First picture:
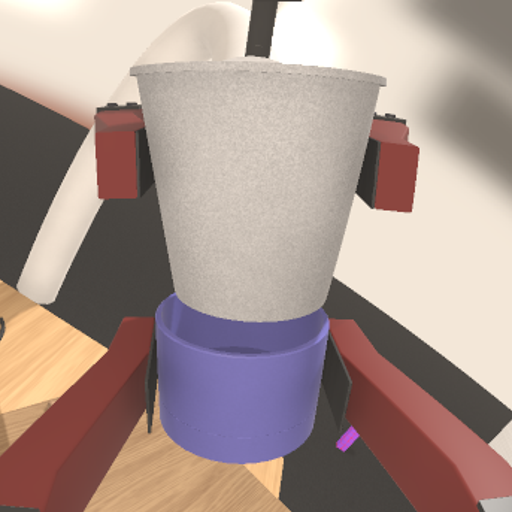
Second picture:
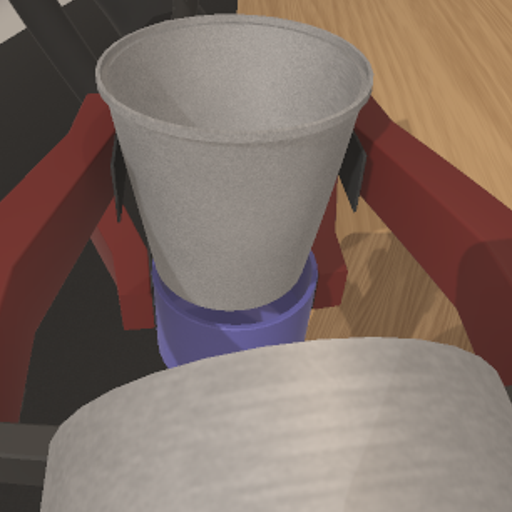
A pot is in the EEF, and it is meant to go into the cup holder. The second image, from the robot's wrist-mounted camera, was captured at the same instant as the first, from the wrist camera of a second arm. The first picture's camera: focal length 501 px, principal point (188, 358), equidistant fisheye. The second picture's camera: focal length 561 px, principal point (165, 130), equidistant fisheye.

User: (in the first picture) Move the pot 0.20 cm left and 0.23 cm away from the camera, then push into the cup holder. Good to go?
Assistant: Not yet. That move goes the wrong way. Move the pot 0.20 cm left and 0.23 cm towards the camera. Then guide it straight in.
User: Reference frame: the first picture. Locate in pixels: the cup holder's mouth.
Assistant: (242, 312)
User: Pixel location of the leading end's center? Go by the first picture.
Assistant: (250, 287)
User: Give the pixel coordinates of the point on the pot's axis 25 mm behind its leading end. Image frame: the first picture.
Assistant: (254, 203)
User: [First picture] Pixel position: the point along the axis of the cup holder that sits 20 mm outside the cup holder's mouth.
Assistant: (245, 247)
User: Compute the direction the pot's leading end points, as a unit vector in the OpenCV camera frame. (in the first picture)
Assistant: [0.01, 0.86, 0.51]
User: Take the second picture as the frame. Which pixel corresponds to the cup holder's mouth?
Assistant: (235, 264)
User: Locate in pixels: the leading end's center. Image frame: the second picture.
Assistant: (229, 254)
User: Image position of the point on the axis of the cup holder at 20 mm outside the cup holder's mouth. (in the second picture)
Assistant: (237, 215)
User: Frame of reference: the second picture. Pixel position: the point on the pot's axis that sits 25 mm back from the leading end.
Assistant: (232, 186)
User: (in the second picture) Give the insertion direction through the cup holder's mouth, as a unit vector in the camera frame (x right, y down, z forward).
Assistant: [0.04, 0.85, 0.52]
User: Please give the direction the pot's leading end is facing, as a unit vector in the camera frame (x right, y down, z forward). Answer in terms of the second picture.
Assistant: [0.04, 0.85, 0.52]
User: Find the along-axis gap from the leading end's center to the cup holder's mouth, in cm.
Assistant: 0.70
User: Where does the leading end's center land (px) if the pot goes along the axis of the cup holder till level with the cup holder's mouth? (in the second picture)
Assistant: (228, 270)
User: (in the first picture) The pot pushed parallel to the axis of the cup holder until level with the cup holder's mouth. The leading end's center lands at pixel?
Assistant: (249, 309)
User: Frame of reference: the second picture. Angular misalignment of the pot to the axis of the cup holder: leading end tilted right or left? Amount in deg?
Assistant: 0.0 degrees
